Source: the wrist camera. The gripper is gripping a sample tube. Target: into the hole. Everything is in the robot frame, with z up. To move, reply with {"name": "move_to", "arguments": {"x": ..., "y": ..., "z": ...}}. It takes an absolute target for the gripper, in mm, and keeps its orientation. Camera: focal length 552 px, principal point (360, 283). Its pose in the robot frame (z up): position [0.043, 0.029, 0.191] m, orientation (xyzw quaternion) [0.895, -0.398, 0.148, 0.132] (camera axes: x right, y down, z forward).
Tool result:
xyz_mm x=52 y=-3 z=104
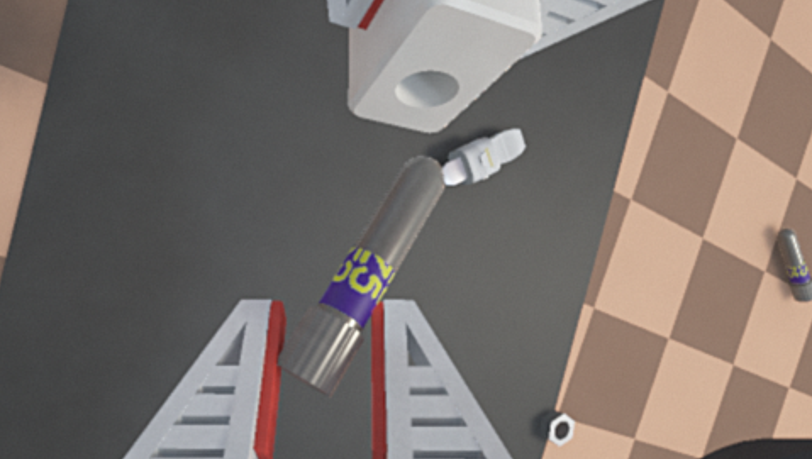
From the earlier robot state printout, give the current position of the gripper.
x=52 y=-3 z=104

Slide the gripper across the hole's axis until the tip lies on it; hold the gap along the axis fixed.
{"name": "move_to", "arguments": {"x": 51, "y": 0, "z": 107}}

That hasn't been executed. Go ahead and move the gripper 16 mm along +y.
{"name": "move_to", "arguments": {"x": 52, "y": 13, "z": 104}}
